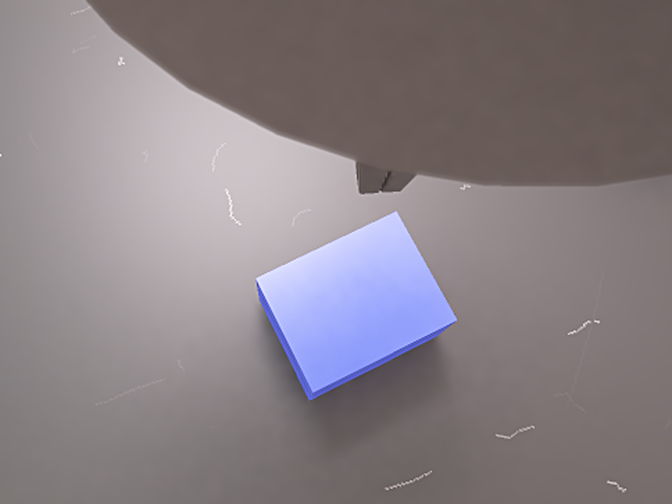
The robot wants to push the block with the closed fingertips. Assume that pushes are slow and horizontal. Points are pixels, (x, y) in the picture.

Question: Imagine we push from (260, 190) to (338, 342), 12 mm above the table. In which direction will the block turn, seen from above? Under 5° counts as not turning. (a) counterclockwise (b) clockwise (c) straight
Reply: a
